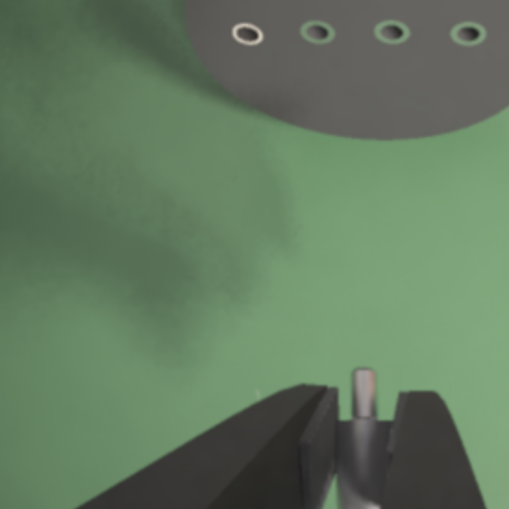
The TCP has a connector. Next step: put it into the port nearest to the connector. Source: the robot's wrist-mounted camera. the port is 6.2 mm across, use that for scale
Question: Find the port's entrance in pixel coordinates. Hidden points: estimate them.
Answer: [392, 32]

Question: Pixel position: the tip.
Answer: [364, 368]

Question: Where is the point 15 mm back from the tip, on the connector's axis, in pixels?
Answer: [365, 440]

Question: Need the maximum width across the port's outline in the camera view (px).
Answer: 23

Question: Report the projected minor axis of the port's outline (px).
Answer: 15

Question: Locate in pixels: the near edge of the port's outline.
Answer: [392, 24]

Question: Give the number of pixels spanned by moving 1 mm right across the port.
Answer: 3.7

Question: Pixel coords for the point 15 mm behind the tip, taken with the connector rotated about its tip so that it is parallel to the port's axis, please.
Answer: [360, 440]

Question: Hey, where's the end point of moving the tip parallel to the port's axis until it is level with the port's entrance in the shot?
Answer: [391, 33]

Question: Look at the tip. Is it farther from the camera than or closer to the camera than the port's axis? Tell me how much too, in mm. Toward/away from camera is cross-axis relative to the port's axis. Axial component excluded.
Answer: 1 mm farther

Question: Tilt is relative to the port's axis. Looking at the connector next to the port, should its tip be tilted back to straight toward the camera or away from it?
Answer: Its tip should be tilted back toward the camera.

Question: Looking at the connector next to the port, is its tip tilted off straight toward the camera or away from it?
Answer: Its tip is tilted off away from the camera.

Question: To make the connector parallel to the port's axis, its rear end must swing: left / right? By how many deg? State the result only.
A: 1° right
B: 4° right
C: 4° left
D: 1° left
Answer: C
